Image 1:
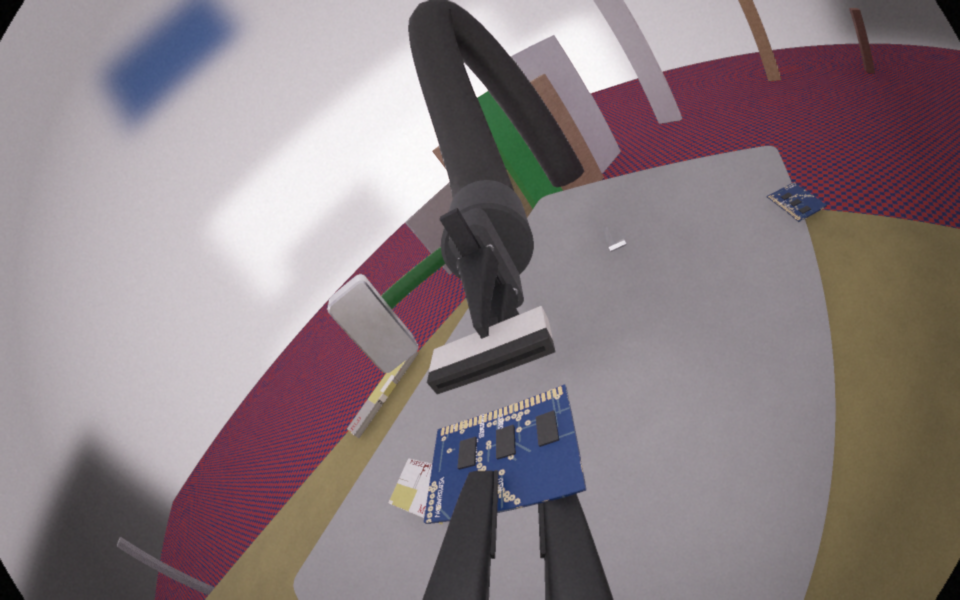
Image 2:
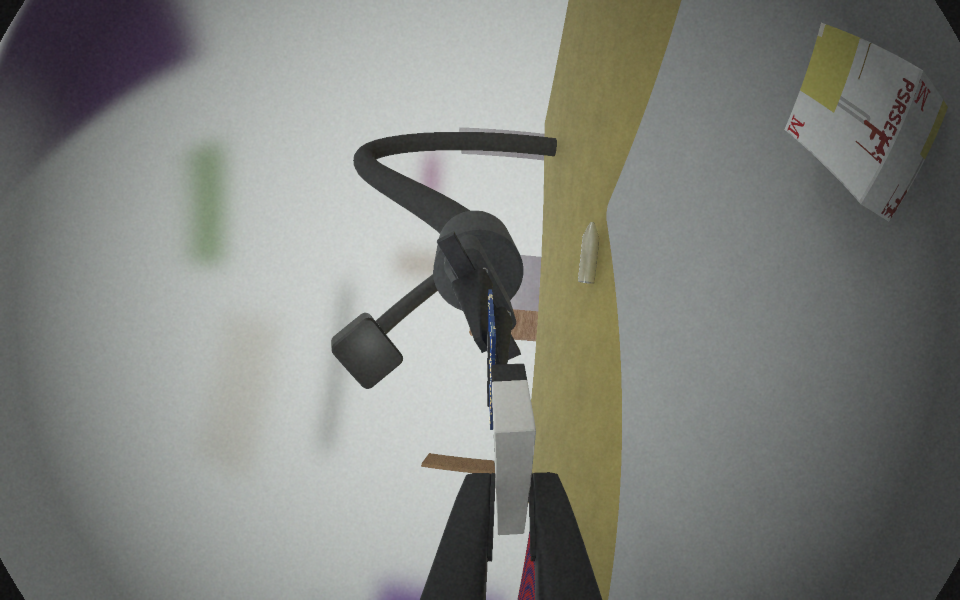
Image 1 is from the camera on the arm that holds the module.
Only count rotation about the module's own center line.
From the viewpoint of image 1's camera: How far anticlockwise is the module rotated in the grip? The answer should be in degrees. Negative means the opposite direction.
26

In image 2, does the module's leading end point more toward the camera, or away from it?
Toward

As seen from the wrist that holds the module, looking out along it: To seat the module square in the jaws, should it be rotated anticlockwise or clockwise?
Clockwise

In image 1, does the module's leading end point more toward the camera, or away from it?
Away
